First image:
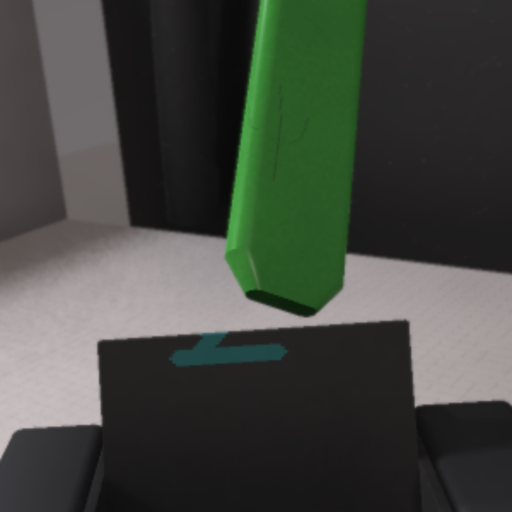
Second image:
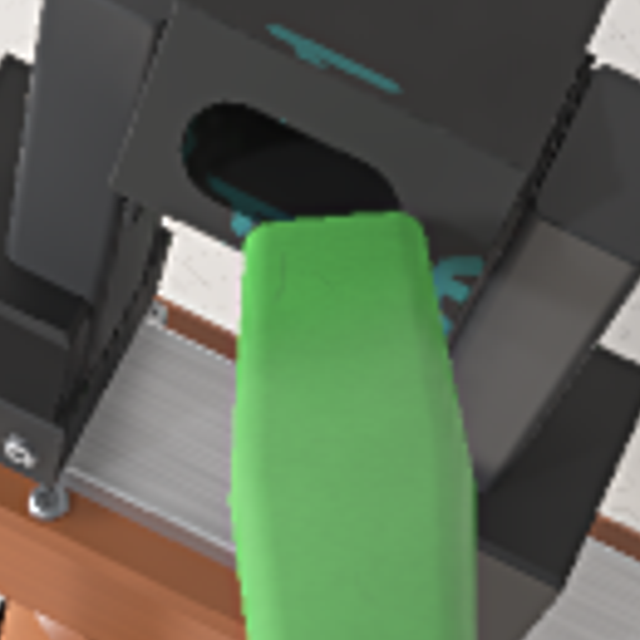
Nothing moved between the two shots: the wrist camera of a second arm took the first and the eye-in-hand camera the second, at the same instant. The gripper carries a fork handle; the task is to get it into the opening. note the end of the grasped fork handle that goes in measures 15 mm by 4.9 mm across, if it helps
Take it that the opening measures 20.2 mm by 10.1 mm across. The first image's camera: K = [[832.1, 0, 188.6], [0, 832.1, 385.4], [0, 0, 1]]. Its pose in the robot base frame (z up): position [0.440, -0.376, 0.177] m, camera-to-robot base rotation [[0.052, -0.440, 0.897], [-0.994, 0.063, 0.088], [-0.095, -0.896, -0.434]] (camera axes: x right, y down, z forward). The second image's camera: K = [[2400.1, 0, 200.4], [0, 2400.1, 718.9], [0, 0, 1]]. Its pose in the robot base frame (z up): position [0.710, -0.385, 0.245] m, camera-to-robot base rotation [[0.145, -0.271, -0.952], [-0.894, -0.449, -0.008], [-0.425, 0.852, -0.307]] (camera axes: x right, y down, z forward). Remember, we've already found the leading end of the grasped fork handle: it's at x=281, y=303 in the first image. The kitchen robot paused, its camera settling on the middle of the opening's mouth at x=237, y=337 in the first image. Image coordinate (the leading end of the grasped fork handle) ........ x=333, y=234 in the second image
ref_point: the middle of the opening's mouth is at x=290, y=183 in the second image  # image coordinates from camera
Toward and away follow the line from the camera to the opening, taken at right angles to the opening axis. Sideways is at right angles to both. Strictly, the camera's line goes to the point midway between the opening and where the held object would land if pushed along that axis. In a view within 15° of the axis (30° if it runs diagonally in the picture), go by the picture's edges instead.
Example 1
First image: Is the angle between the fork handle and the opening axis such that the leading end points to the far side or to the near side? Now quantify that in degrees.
Near side, 20°

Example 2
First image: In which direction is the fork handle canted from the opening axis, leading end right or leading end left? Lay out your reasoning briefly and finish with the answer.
Leading end at x=281, y=303
30 mm back along its center line: x=304, y=92
If it were straight, that would be at x=264, y=45
The difference has a component of 40.9 px right
At about 8.33 px/mm, that's 40.9 / 8.33 = 4.9 mm
Its tail end leans asin(4.9 / 30) = 9° that way, so its leading end points left
=> Left

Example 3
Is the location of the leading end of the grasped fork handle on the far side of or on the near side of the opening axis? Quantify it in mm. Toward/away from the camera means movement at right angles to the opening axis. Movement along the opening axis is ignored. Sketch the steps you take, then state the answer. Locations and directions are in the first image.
The first image: leading end at x=281, y=303, opening at x=237, y=337
The second image: leading end at x=333, y=234, opening at x=290, y=183
Let g be the gap along the axis, d the offset away from the first image's camera, and s the offset to the right in the first image
s ≈ 5.3 mm
In the first image it looks 3.6 mm out along the axis: 1.0 g - 0.09 d = 3.6
In the second image it looks 1.7 mm out along the axis: 0.53 g - 0.84 d - 0.09 s = 1.7
Solving: g = 3.6 mm, d = -0.3 mm
=> Near side, 0.3 mm

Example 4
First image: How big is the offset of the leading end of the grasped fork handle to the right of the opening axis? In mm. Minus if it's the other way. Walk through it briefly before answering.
Leading end at x=281, y=303, opening at x=237, y=337
Gap along the axis ≈ 3.5 mm
Pushed straight in, it lands at x=283, y=334
Its miss has a component of 46.4 px right
Scale that way ≈ 8.77 px/mm
Offset = 46.4 / 8.77 = 5.3 mm
=> 5.3

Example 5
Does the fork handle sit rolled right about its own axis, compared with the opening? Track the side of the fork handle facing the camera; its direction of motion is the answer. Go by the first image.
Yes

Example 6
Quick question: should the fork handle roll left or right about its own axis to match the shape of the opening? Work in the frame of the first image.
Left
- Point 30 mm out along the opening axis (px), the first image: x=221, y=80
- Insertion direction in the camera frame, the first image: [0.06, 1.00, -0.03]
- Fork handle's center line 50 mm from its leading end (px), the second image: x=347, y=433
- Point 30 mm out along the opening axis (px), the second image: x=179, y=367
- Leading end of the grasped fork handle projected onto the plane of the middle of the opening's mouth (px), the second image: x=344, y=214

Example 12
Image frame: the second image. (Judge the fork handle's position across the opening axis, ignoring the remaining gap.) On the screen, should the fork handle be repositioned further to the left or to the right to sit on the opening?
It should be repositioned further to the left.

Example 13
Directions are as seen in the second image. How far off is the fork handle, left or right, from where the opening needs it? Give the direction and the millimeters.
5.3 mm right
